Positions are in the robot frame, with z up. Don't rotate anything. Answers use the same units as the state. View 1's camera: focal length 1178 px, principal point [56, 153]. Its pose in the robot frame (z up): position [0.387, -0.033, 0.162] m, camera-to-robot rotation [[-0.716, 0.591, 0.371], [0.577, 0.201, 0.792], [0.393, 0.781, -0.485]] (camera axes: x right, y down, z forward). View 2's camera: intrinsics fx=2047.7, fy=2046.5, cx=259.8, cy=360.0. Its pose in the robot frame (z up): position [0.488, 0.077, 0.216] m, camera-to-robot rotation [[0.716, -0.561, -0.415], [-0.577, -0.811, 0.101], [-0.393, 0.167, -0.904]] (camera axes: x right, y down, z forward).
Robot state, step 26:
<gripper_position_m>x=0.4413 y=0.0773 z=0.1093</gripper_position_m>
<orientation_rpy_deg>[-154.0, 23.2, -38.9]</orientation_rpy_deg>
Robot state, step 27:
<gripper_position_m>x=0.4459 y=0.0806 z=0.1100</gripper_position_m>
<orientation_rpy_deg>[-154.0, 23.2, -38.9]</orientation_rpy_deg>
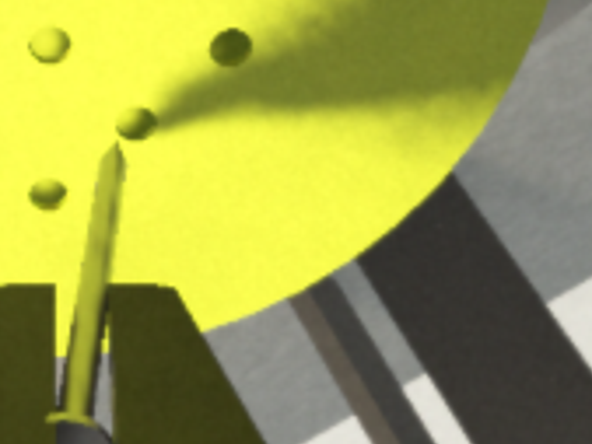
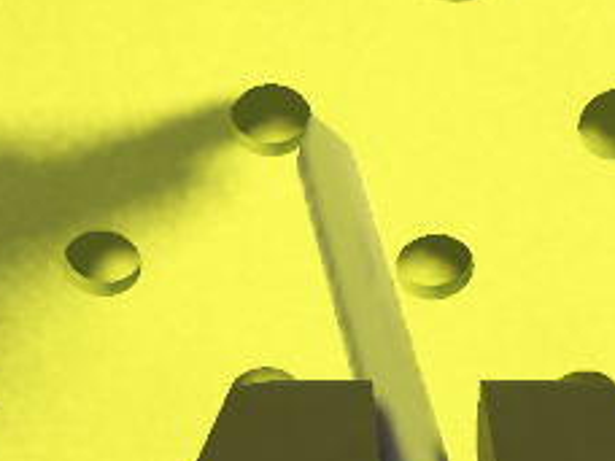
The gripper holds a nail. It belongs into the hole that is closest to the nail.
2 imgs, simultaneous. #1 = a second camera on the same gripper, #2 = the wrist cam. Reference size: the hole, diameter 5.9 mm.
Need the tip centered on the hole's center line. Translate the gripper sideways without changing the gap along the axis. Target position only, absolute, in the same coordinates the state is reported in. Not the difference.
x=0.4428 y=0.0813 z=0.1105
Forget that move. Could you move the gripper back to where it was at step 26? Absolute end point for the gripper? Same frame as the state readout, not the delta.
x=0.4413 y=0.0773 z=0.1093
